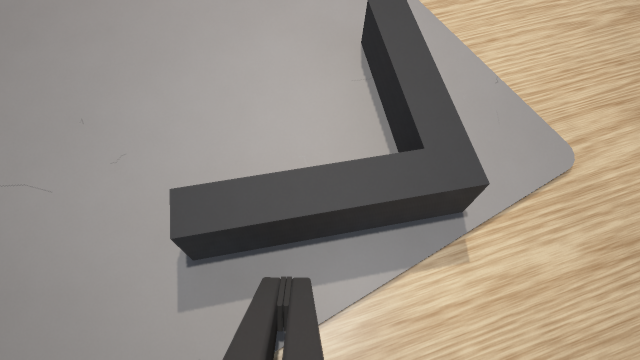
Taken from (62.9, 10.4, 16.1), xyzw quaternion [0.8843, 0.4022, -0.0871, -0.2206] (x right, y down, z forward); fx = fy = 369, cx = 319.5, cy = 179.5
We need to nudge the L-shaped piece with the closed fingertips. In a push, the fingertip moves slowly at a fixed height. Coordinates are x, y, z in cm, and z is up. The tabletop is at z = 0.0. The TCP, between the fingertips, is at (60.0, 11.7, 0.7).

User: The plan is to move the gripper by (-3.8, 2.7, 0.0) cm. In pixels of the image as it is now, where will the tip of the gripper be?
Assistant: (281, 186)

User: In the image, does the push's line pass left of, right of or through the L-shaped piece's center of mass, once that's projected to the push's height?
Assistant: Left of it

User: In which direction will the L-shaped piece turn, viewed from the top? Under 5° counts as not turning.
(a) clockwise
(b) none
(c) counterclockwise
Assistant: a

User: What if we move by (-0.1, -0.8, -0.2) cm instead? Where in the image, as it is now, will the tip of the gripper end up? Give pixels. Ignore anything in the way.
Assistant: (270, 301)

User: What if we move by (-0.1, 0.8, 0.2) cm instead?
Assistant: (300, 272)
